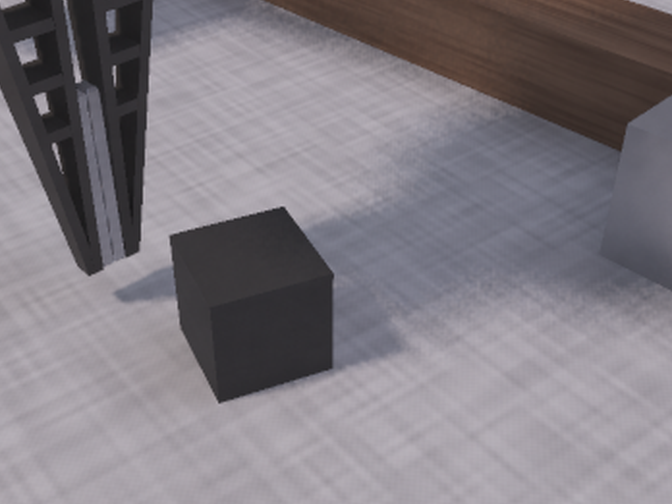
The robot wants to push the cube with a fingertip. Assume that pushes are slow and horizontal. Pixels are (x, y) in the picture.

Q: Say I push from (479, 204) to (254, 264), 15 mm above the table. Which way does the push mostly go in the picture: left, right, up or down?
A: left

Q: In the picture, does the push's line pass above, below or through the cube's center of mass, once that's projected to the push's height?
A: Above it

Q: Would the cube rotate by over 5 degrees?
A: Yes
